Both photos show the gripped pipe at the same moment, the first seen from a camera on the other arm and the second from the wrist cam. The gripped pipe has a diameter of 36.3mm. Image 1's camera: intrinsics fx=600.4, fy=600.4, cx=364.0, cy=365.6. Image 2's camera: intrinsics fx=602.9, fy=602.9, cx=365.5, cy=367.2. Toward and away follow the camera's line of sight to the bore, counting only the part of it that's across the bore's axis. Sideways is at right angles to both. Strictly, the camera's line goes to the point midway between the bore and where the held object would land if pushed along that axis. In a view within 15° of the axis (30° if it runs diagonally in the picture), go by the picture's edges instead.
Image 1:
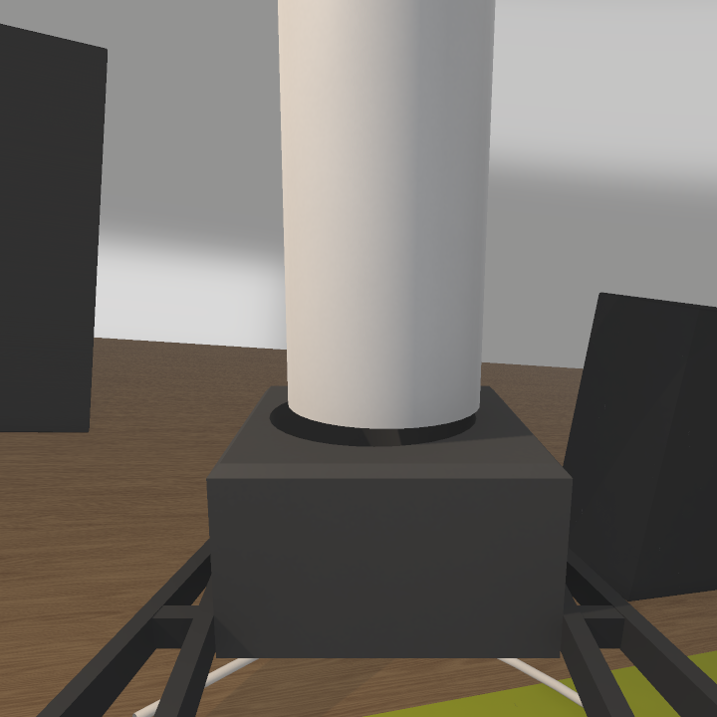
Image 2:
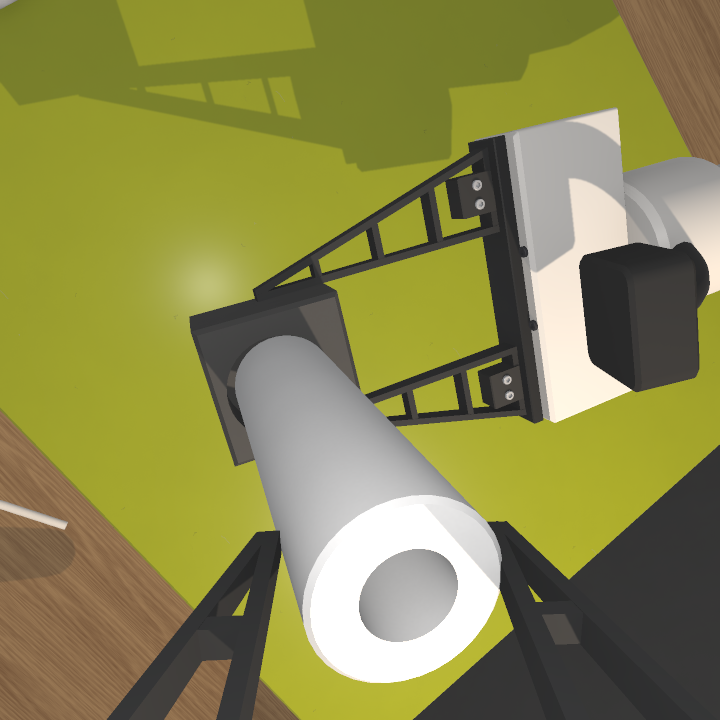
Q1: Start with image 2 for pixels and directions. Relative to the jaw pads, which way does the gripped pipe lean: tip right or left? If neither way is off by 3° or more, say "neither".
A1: Left
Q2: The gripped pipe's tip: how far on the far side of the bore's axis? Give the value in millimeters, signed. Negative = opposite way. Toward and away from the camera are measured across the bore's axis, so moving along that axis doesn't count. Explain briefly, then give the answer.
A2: Image 2: tip at (285, 384), bore at (281, 388)
Image 1: tip at (383, 400), bore at (372, 413)
Let g be the gap along the axis, d the offset away from image 2's camera, and s the offset to the right in image 2
s ≈ 2.0 mm
In image 2 it looks -0.6 mm out along the axis: 0.33 g + 0.95 d - 0.01 s = -0.6
In image 1 it looks 2.4 mm out along the axis: 0.96 g - 0.06 d - 0.27 s = 2.4
Solving: g = 3.0 mm, d = -1.6 mm
Answer: -1.6
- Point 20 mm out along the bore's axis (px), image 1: (372, 310)
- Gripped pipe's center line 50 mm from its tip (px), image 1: (385, 123)
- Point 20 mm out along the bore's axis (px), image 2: (290, 404)
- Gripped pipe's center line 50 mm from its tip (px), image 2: (313, 432)
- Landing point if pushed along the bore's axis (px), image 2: (284, 381)
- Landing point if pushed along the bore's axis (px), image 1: (383, 415)
